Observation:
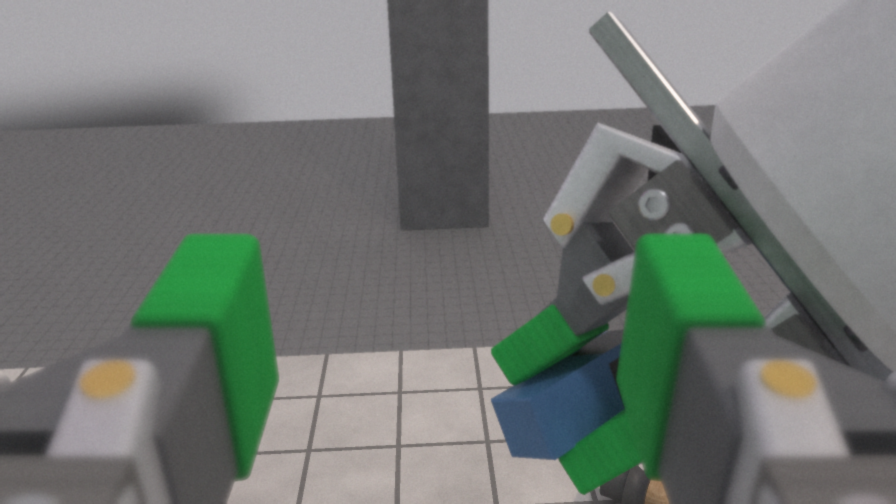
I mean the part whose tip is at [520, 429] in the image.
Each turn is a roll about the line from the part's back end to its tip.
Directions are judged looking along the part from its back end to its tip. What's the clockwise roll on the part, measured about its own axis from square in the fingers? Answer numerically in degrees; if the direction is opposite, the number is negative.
-21
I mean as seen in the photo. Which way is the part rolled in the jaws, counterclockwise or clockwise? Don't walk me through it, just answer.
Clockwise
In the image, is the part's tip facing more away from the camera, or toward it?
Toward
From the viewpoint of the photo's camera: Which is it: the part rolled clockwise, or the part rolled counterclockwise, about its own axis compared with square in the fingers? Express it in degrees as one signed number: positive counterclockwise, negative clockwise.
-21
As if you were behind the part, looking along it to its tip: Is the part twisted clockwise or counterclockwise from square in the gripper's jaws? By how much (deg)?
21° counterclockwise
